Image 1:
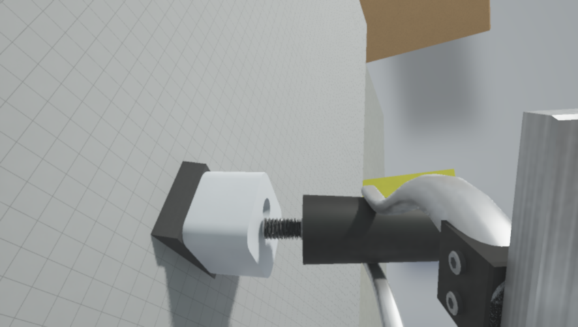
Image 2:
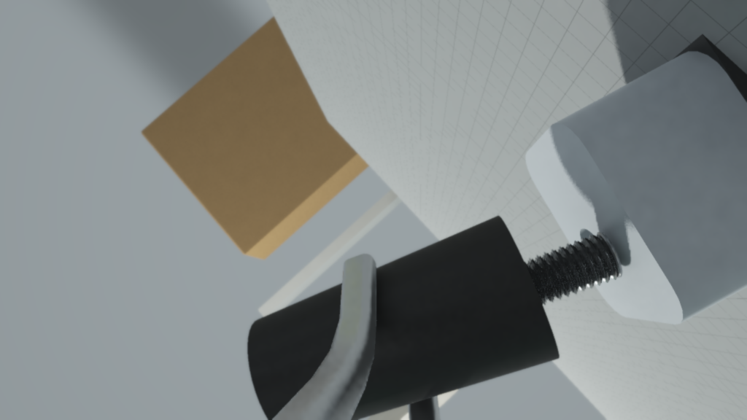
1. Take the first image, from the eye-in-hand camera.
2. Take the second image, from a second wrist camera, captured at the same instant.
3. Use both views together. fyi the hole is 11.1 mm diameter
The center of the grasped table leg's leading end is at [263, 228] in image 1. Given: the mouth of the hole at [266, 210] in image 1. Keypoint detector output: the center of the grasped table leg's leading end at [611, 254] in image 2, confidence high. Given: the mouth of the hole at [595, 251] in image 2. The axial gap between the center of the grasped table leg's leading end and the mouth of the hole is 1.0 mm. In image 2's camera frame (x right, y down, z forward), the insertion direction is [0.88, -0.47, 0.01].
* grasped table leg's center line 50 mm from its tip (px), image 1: [378, 229]
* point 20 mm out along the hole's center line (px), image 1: [309, 211]
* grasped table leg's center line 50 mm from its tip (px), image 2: [377, 340]
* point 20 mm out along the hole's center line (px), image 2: [514, 295]
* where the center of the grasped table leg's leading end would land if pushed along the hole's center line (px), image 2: [615, 251]
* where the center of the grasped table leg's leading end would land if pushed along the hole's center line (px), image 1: [261, 228]

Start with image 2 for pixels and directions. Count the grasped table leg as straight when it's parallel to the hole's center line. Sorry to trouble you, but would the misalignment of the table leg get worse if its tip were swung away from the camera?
No

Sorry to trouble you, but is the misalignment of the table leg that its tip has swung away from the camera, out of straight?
No

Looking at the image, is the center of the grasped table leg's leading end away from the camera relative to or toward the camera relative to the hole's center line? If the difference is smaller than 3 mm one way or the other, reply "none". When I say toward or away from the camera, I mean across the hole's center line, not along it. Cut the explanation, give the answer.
toward

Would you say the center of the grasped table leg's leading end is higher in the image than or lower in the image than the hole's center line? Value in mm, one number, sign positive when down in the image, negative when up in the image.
+2.0

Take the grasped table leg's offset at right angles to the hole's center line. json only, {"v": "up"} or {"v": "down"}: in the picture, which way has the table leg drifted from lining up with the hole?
{"v": "down"}

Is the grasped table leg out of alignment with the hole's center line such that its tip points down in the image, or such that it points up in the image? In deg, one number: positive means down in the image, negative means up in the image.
+8

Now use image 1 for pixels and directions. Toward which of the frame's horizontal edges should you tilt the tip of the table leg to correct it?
Toward the top edge

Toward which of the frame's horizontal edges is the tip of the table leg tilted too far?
Toward the bottom edge
